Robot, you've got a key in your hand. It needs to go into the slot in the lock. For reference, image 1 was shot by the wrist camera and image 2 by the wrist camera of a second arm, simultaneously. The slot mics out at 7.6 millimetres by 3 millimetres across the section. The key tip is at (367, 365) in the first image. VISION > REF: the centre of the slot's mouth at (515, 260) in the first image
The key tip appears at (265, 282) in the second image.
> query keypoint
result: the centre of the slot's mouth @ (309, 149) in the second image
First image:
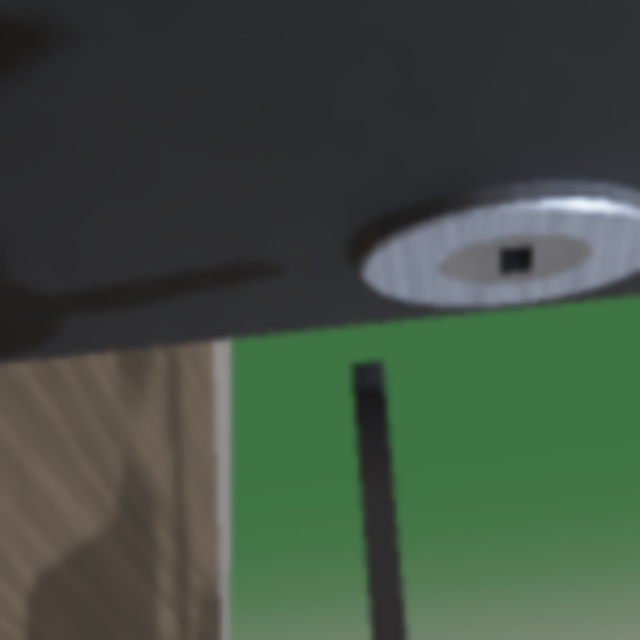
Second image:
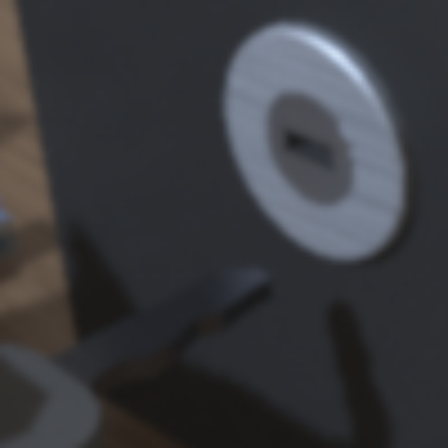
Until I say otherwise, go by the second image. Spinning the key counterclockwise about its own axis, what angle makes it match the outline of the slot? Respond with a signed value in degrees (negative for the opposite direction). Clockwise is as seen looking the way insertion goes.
+3
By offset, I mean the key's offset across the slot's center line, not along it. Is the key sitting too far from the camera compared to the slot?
Yes
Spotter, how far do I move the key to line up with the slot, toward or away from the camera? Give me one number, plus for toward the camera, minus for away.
+8.5 mm
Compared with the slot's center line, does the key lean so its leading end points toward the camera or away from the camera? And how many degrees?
toward, 3°
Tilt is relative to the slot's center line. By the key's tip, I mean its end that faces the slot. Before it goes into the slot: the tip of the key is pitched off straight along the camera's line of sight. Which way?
Toward the lens
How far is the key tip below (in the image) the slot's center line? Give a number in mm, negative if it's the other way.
+10.3
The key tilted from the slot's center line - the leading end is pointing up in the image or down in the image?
down
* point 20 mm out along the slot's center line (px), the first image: (543, 493)
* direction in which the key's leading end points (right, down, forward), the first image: [-0.11, -0.88, 0.45]
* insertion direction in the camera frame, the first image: [-0.11, -0.91, 0.40]
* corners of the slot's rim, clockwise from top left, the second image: (283, 127), (334, 147), (335, 171), (285, 151)
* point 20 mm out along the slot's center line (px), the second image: (172, 222)
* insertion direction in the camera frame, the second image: [0.65, -0.46, 0.61]
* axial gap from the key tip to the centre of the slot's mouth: 7.9 mm
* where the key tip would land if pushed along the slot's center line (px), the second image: (314, 253)
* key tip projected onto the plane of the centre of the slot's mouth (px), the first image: (360, 275)
